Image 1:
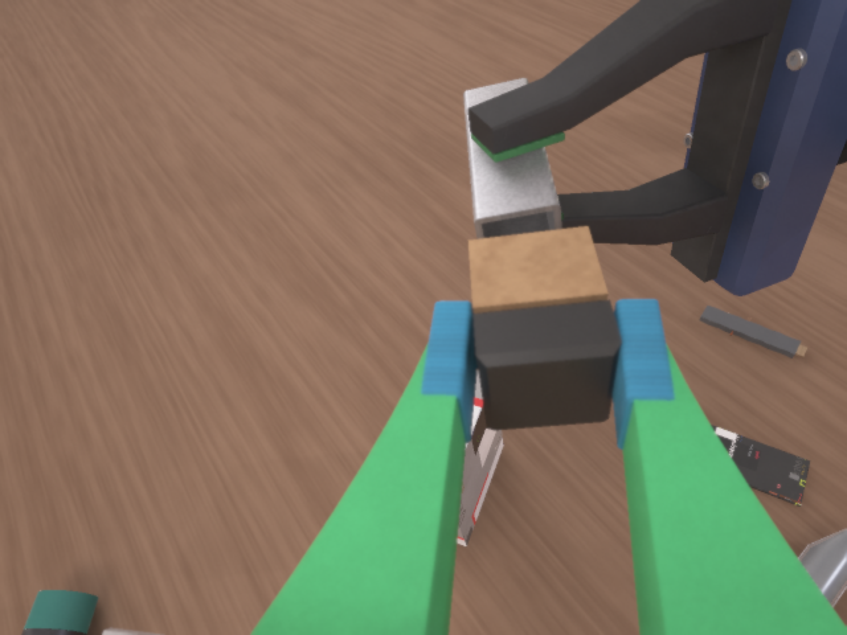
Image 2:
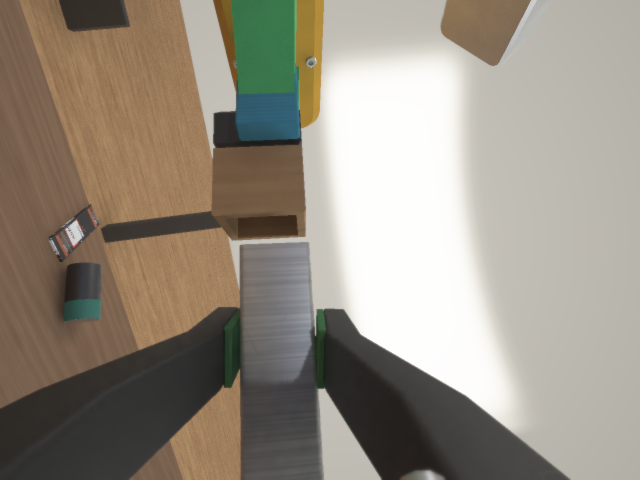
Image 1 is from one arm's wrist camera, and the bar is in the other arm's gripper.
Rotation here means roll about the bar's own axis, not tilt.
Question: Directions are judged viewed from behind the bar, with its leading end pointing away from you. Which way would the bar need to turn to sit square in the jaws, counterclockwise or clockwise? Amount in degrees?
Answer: 4° counterclockwise
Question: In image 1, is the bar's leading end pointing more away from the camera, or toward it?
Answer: Toward
